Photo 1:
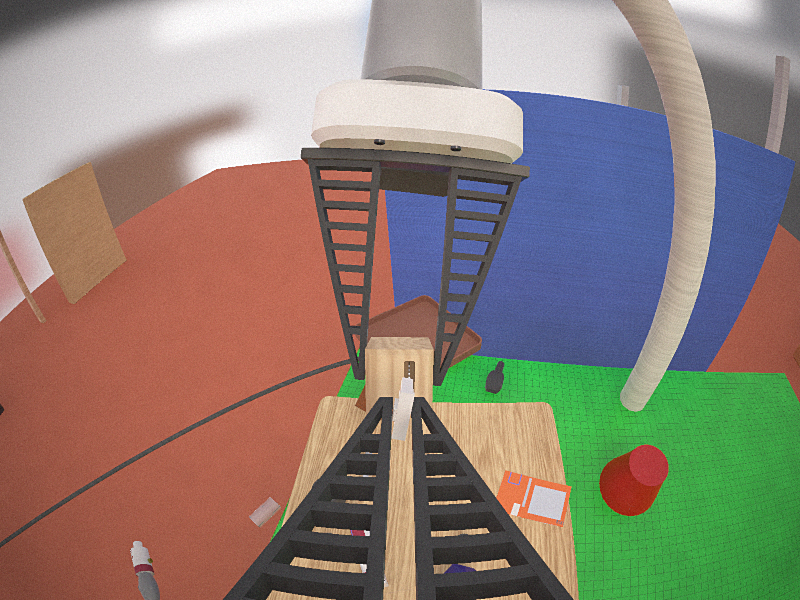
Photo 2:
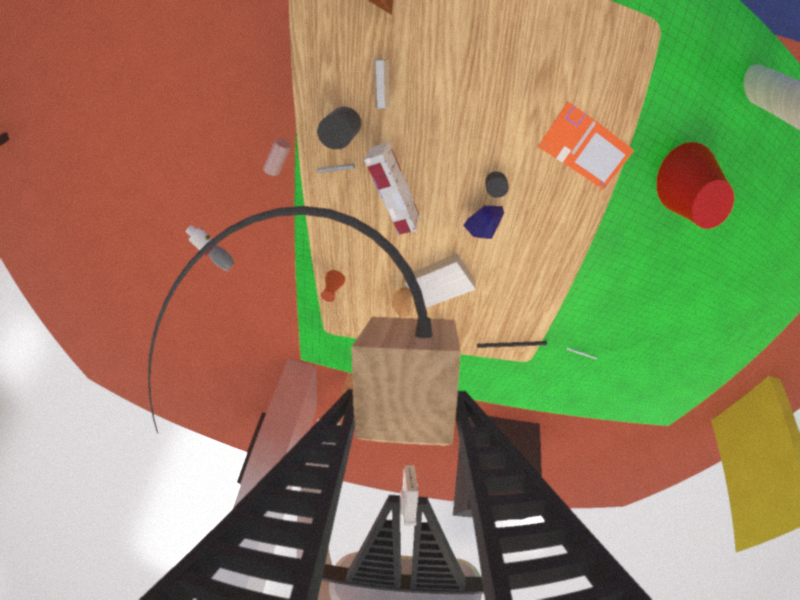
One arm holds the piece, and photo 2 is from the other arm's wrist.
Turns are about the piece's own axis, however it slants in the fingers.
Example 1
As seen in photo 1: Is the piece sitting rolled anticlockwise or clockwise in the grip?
clockwise

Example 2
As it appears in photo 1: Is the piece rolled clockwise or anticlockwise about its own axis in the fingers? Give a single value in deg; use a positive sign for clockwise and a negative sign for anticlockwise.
10

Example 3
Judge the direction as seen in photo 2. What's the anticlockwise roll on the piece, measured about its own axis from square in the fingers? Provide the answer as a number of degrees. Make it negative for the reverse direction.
10

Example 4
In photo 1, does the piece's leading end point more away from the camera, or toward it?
away

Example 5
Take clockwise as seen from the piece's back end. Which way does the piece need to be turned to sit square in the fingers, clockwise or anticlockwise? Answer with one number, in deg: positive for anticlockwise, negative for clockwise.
10
